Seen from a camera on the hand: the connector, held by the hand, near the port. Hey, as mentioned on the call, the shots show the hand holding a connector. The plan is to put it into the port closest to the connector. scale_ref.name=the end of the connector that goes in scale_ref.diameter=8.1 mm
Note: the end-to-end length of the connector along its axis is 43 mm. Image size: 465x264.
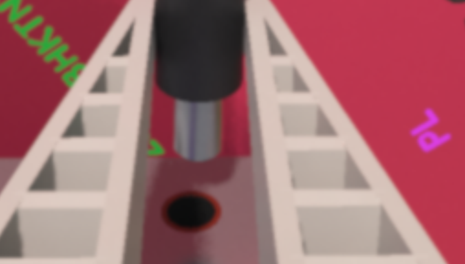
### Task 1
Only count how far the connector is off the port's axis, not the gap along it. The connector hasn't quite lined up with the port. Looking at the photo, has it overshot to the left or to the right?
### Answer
It has overshot to the right.
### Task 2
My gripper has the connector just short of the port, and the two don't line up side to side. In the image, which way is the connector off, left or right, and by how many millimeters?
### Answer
Right, 1.2 mm
